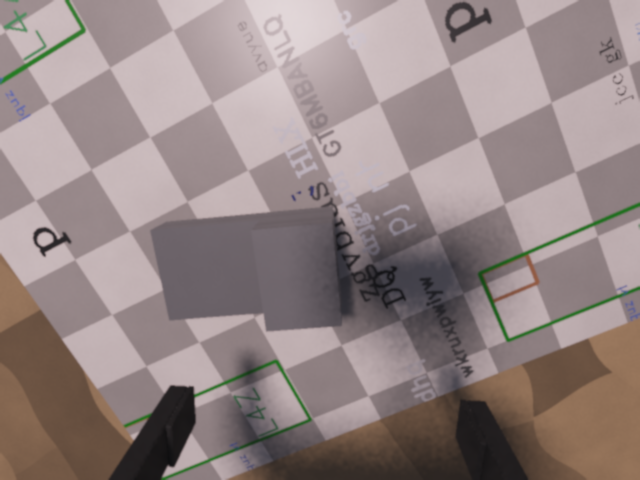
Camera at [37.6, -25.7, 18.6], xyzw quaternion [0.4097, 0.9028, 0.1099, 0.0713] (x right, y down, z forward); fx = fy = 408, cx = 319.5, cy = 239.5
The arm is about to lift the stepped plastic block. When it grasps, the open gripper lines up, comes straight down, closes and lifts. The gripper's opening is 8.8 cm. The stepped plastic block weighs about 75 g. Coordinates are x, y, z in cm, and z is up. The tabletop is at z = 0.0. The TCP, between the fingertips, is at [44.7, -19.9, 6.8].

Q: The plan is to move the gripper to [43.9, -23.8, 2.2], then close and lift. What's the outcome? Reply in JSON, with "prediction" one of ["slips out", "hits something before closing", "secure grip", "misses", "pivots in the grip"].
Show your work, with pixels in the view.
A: Open fingertips: [170, 269] and [375, 278]
Their height above the table: 2.2 cm
Way in: clear.
The fingers overlap it by 1.3 cm from their tips.
Width at the pads: 3.1 cm
Once gripped, the pads press on it head-on.
Weight: about 75 g
Center of mass: [264, 265], 1.8 cm horizontally from the middle of where it's gripped
The pads can hold that.
Answer: {"prediction": "secure grip"}
